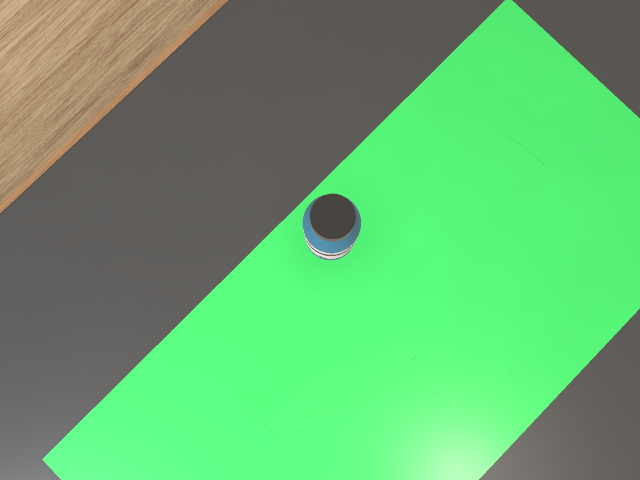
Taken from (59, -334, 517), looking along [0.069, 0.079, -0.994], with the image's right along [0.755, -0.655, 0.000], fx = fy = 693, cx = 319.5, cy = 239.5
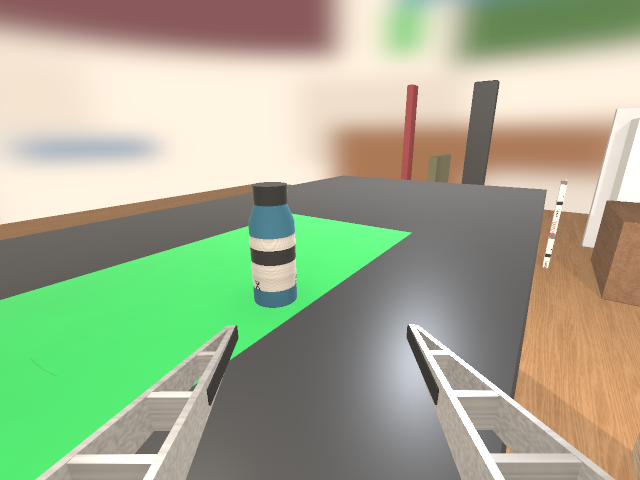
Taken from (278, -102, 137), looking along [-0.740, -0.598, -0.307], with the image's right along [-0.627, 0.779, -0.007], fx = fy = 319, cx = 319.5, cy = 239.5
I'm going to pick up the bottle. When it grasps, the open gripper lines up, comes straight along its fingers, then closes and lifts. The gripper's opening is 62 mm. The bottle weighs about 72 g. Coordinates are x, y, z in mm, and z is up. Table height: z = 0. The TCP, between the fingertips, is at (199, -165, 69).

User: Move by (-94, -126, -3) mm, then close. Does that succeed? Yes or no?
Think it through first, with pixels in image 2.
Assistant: Open fingertips: (235, 228) and (310, 227)
Their height above the table: 66 mm
Way in: clear.
The fingers overlap it by 15 mm from their tips.
Width at the pads: 36 mm
Once gripped, the pads press on it about 15° from head-on.
Weight: about 72 g
Center of mass: (273, 249)
The pads can hold that.
Answer: Yes

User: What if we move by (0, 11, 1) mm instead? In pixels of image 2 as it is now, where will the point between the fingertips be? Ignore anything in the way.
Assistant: (346, 339)

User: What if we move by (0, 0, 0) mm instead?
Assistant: (322, 332)

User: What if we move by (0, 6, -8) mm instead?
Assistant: (335, 355)

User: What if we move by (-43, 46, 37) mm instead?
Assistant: (505, 230)
